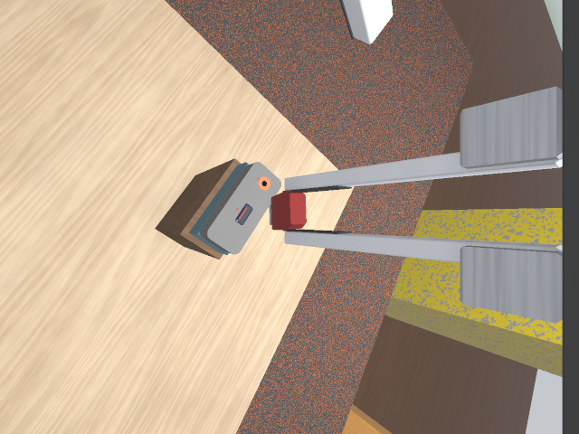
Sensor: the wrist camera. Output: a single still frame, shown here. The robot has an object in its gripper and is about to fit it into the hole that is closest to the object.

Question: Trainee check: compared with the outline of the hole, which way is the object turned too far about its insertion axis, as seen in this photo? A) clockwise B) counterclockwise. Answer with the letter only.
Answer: B
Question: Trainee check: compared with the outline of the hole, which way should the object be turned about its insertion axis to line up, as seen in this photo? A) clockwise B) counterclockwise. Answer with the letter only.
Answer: A
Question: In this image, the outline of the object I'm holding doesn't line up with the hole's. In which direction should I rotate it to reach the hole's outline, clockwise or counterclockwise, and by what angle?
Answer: Clockwise, 35°.
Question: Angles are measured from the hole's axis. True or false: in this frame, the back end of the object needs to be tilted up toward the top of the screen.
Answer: False
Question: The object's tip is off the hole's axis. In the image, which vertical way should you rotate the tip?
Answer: Up
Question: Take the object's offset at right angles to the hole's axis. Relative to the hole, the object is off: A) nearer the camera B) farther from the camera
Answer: B
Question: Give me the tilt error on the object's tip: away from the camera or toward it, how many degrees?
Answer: Away from the camera, 11°
